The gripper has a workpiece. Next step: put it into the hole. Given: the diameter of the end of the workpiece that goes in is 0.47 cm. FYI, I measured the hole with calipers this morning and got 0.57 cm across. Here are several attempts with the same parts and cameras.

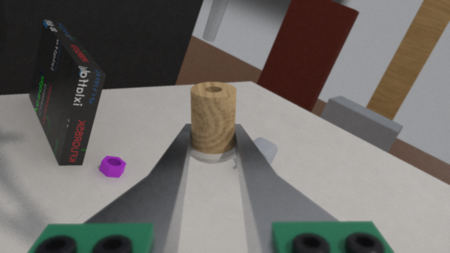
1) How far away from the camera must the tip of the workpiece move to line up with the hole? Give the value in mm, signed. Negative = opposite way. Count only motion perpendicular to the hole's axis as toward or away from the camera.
-1
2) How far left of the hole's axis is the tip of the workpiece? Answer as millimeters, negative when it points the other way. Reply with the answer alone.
+2
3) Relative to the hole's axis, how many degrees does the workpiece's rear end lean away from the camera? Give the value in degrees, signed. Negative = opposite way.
-10
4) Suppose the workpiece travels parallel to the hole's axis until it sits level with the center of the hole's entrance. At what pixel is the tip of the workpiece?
(208, 87)
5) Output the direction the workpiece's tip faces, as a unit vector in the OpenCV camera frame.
[-0.33, 0.77, 0.54]

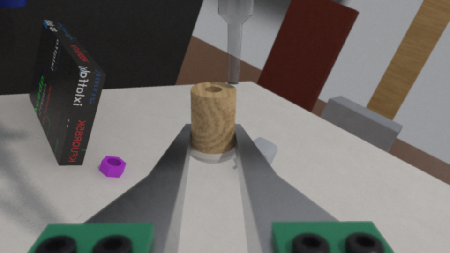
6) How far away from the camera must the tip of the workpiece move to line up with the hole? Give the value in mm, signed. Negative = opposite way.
-3
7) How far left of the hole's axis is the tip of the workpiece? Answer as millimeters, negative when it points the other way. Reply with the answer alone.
-6
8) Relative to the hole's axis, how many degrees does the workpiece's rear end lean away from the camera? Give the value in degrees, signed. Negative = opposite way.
+6
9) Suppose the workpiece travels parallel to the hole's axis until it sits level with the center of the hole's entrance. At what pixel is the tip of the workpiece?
(232, 87)
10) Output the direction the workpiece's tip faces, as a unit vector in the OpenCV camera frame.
[-0.03, 0.94, 0.34]
